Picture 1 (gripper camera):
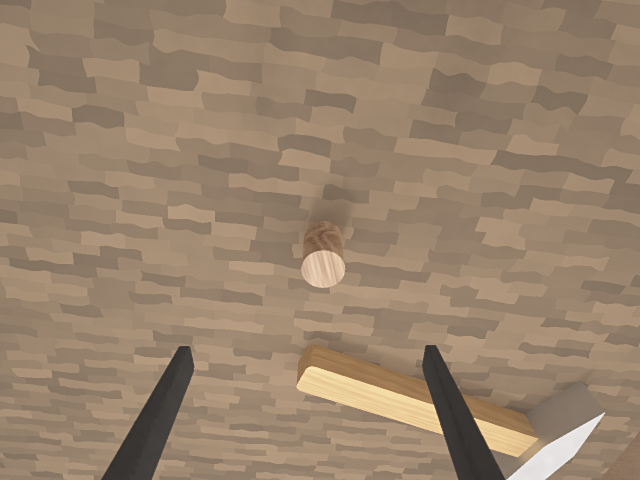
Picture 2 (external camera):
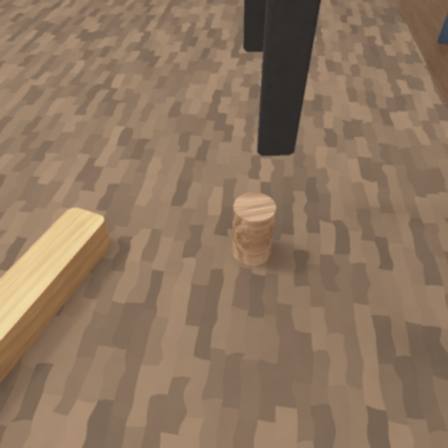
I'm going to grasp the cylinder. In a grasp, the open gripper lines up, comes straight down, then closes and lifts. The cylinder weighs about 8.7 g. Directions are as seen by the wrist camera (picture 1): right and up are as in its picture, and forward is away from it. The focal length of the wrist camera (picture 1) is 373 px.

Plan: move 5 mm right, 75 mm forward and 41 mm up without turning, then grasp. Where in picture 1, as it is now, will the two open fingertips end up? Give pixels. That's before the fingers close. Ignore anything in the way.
(246, 244) and (395, 243)

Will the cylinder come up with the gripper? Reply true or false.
true

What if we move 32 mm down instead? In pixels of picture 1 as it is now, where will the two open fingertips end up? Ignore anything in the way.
(192, 443) and (423, 442)

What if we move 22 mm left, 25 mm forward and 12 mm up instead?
(160, 312) and (356, 311)
